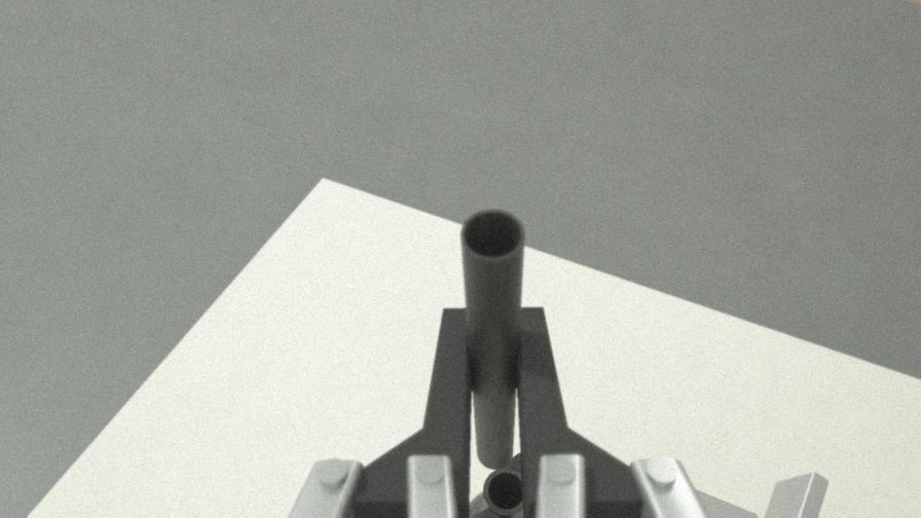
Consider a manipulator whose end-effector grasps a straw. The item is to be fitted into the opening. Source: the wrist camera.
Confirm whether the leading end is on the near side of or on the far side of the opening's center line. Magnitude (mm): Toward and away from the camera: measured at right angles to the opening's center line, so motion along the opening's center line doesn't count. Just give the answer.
2.2 mm to the far side

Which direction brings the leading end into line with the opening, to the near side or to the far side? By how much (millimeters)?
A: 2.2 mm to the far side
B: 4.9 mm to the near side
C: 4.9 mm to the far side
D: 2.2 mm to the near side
D
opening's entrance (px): (506, 490)
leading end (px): (494, 451)
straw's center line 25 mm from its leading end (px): (494, 415)
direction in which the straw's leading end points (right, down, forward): [0.04, 0.58, 0.82]
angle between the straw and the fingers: 72°
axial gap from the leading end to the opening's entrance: 28.1 mm
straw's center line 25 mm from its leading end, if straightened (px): (494, 416)
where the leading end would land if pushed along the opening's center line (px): (495, 482)
